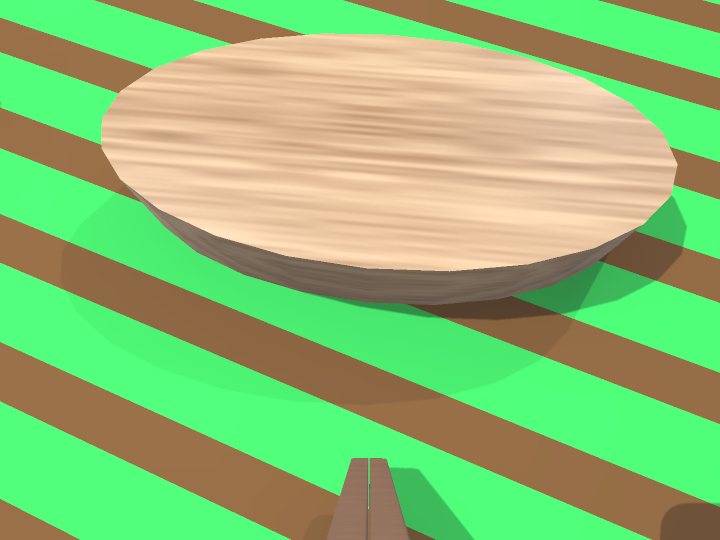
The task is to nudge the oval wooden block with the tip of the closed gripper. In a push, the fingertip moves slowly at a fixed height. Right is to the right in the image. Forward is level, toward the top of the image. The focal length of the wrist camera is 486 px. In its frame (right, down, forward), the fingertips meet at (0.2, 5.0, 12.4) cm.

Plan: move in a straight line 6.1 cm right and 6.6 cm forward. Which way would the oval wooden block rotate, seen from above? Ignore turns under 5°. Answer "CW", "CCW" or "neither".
CCW
